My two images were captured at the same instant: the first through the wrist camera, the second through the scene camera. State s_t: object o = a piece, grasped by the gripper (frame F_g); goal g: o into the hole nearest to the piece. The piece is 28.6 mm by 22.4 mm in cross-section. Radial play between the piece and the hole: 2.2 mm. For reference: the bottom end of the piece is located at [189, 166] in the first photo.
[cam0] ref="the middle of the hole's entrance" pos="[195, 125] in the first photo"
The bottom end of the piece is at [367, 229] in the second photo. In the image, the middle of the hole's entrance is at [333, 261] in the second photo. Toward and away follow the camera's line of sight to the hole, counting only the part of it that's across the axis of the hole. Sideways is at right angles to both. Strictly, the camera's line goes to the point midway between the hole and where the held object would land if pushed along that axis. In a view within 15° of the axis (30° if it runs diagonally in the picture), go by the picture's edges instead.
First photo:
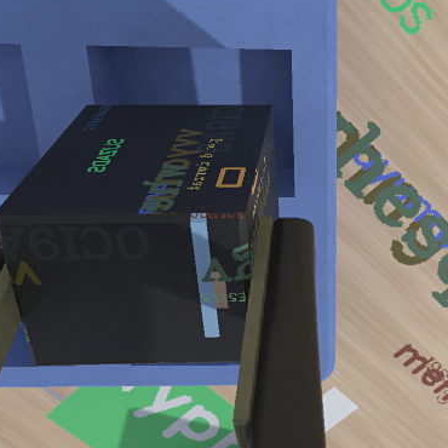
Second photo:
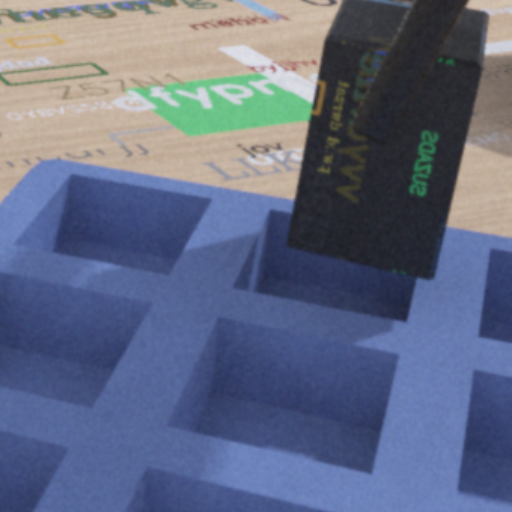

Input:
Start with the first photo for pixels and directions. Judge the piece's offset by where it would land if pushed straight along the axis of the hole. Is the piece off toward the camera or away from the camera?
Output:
away from the camera
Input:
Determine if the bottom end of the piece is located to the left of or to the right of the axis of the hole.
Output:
right
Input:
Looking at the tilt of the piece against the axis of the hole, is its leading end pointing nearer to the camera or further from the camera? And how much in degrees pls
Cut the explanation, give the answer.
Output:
nearer, 3°
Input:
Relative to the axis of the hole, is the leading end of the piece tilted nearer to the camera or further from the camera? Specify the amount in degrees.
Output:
nearer, 3°
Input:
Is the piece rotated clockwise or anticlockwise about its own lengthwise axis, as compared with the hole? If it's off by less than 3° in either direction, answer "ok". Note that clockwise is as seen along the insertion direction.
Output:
ok
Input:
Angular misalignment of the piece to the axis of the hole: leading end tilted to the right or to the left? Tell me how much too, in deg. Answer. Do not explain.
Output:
left, 2°
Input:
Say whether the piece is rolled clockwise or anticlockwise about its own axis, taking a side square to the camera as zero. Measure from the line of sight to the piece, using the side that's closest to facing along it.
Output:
anticlockwise
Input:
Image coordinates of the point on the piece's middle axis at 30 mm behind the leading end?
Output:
[144, 270]
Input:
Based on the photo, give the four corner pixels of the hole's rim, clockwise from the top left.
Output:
[86, 45], [291, 49], [294, 197], [106, 195]
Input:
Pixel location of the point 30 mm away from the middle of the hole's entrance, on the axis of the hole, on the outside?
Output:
[153, 200]
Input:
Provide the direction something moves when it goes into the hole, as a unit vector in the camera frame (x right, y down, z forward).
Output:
[-0.06, -0.41, 0.91]
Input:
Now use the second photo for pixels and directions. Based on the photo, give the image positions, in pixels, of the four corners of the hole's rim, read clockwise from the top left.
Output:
[270, 209], [426, 236], [406, 322], [232, 288]
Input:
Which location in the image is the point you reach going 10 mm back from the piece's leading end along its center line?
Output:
[379, 173]
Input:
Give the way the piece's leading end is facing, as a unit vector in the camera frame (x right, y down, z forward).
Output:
[-0.07, 0.93, 0.37]
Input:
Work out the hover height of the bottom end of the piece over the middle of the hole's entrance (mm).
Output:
6.9 mm
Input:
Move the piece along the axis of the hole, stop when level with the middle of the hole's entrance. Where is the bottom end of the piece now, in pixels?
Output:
[362, 267]
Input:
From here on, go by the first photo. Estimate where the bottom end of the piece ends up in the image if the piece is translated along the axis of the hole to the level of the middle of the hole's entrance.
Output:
[197, 151]
